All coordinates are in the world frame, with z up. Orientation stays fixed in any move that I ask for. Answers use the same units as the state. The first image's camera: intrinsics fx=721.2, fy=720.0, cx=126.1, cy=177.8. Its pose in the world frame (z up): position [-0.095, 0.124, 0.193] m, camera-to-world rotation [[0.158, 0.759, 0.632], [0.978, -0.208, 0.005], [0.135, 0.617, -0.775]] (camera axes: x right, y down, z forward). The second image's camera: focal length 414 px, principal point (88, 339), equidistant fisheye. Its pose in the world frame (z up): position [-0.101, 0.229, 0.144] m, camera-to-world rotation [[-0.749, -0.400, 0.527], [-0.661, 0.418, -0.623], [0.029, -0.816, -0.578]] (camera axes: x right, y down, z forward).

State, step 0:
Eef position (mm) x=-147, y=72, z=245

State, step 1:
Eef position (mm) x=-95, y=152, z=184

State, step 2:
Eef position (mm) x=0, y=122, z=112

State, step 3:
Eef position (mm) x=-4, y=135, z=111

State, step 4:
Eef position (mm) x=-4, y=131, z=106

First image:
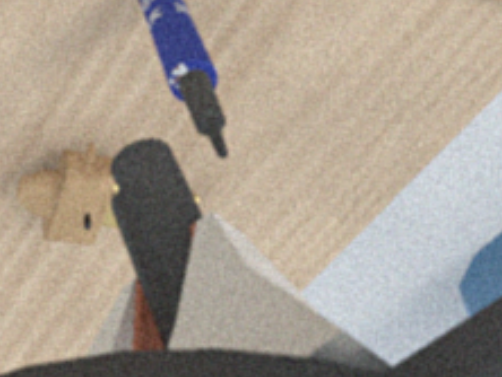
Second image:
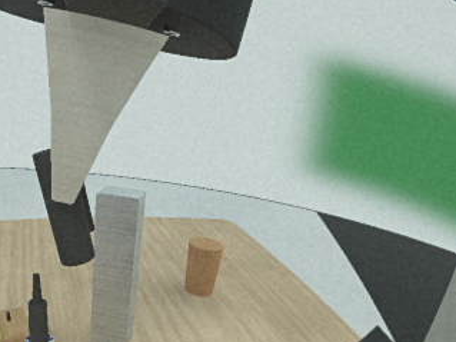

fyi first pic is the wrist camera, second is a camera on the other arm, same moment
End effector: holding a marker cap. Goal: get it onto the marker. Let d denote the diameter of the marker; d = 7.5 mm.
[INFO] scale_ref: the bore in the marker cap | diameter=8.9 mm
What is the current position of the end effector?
x=-4, y=131, z=106

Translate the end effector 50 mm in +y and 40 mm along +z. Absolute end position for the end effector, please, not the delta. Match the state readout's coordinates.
x=-4, y=181, z=146
